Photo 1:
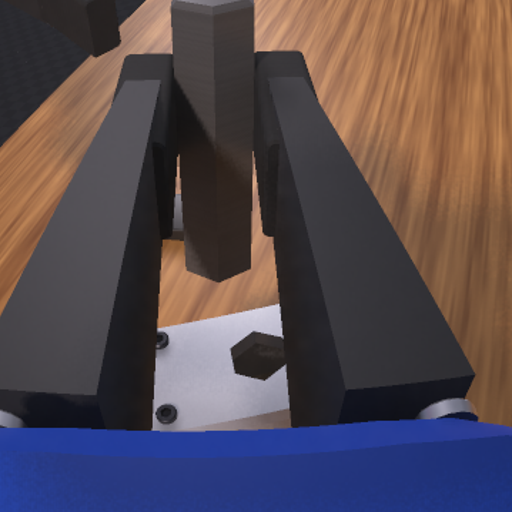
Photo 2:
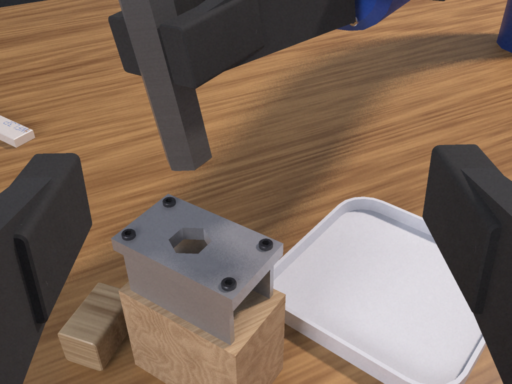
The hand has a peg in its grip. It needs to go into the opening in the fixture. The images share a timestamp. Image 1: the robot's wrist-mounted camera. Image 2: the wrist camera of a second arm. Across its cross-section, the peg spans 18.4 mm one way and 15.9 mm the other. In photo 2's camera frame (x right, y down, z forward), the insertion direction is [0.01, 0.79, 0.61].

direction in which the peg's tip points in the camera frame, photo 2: [0.16, 0.80, 0.58]
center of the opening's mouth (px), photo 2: [190, 240]
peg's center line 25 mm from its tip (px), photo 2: [173, 102]
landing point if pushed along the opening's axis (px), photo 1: [239, 355]
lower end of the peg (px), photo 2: [189, 160]

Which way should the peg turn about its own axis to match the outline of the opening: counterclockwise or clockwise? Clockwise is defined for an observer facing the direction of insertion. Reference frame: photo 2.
counterclockwise

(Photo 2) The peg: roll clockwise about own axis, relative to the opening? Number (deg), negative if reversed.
7

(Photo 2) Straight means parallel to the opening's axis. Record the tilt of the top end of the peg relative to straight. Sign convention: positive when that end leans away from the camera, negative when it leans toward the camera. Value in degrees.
3°
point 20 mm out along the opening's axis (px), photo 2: [186, 204]
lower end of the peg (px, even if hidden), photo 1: [218, 260]
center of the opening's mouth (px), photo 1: [259, 355]
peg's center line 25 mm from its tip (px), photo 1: [216, 181]
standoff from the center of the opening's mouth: 45 mm

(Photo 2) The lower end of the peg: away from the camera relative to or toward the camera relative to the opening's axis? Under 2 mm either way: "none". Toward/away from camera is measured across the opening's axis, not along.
toward

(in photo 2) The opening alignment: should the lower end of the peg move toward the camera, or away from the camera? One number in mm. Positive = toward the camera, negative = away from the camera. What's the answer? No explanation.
-5

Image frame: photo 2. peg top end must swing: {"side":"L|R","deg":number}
{"side":"R","deg":8}

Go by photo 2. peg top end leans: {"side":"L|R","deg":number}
{"side":"L","deg":8}
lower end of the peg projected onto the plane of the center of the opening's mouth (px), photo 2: [198, 247]
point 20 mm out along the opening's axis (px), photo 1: [251, 317]

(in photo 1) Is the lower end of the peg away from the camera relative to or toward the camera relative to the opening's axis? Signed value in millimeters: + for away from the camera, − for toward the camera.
1

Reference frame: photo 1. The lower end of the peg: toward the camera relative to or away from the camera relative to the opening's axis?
away

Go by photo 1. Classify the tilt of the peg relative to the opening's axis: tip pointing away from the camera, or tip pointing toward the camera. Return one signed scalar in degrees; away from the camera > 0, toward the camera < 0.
-4

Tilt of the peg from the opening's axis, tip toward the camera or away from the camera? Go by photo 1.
toward
